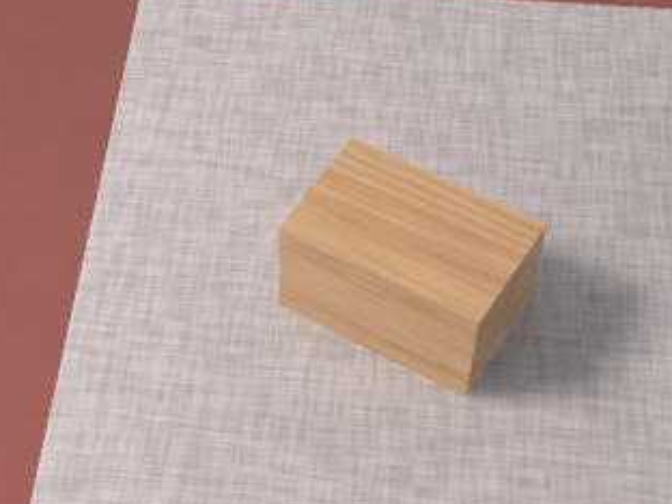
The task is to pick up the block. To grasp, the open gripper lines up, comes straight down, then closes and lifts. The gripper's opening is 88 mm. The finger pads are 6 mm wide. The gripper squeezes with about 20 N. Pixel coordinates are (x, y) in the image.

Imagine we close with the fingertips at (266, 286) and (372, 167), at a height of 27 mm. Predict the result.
It's held firmly, and lifts cleanly.
